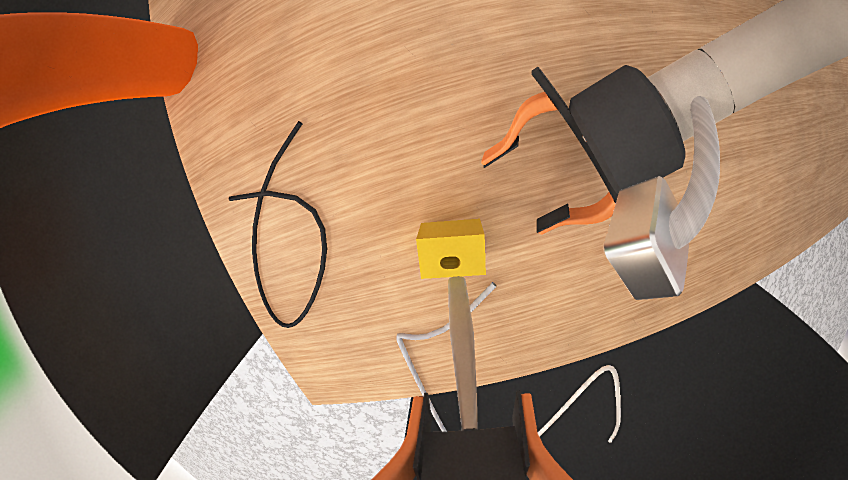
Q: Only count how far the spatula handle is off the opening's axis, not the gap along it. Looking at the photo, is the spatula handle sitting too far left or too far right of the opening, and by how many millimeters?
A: Too far right, 4.4 mm
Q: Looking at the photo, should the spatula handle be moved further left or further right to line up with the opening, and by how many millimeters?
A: Further left, 4.4 mm
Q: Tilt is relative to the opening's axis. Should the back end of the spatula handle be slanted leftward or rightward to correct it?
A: It should be slanted leftward.
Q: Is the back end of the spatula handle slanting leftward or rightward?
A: It slants rightward.
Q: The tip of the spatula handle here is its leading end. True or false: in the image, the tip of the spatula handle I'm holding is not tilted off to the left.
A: False
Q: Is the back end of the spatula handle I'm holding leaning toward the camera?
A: Yes.
